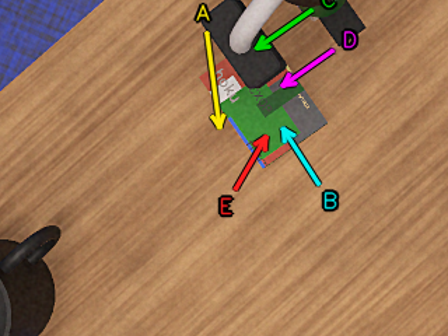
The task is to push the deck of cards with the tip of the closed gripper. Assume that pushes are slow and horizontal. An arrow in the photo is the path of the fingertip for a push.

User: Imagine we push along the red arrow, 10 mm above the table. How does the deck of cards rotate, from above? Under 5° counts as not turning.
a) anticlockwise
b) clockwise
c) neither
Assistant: a
